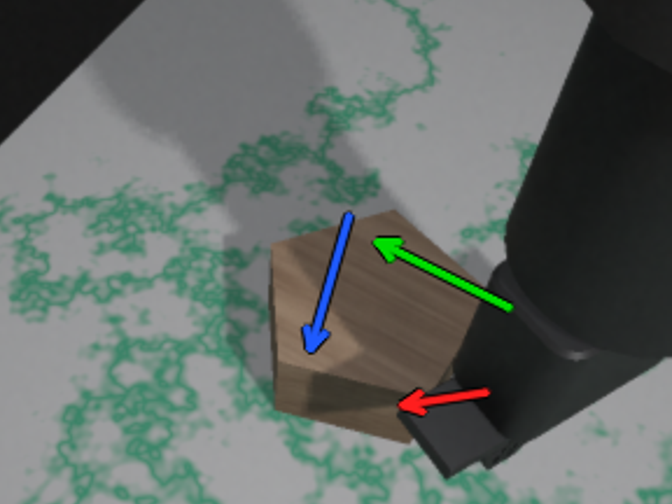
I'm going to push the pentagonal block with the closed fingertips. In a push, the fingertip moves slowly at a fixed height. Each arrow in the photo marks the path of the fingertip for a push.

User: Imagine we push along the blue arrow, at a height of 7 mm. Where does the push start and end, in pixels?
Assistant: From [349, 215] to [310, 348]

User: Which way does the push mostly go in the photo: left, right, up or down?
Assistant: down

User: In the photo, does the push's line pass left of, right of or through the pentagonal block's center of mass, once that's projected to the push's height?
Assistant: Left of it

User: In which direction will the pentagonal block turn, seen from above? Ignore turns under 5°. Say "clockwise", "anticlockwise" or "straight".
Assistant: anticlockwise
